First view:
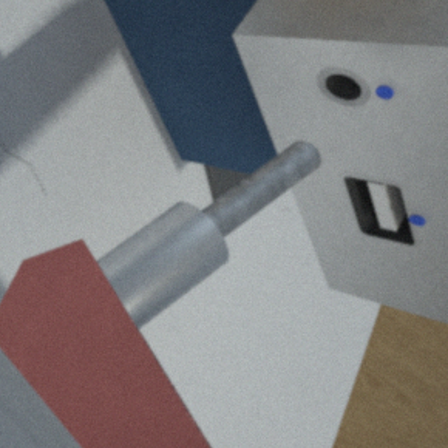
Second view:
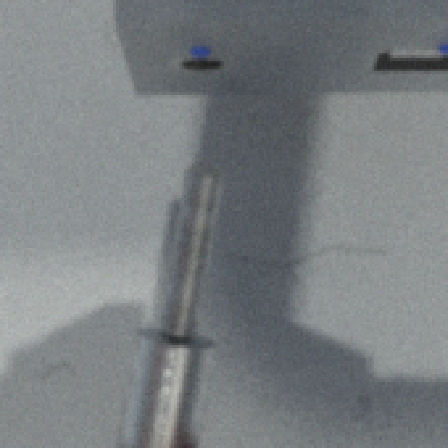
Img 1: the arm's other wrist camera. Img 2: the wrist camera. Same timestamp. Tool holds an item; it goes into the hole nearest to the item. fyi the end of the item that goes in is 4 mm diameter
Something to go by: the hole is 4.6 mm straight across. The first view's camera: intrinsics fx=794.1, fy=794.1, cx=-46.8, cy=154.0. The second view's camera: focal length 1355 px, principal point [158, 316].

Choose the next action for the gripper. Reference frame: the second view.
Swing the item's back end 10° right and 14° toward the camera, pivoting on its tip. Move the item 1 mm away from the camera. Then guide it straight in.

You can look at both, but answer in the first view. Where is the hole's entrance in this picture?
[343, 87]

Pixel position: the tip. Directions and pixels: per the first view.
[310, 152]

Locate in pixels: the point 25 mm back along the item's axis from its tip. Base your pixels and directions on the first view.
[154, 267]

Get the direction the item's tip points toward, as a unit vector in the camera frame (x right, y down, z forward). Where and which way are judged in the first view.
[0.82, -0.52, 0.25]

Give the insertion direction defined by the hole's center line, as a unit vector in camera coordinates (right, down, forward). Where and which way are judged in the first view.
[0.61, -0.71, 0.35]

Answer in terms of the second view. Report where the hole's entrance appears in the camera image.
[202, 64]

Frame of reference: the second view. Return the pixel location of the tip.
[206, 167]

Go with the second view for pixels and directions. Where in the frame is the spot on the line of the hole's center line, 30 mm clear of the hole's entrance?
[202, 355]

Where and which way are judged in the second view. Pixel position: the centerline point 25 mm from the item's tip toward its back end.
[165, 402]

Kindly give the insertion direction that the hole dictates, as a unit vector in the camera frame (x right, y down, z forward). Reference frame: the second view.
[0.00, -1.00, 0.08]

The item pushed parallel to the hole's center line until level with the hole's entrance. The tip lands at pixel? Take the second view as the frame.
[206, 62]

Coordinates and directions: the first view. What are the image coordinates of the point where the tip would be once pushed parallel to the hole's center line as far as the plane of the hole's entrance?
[349, 90]
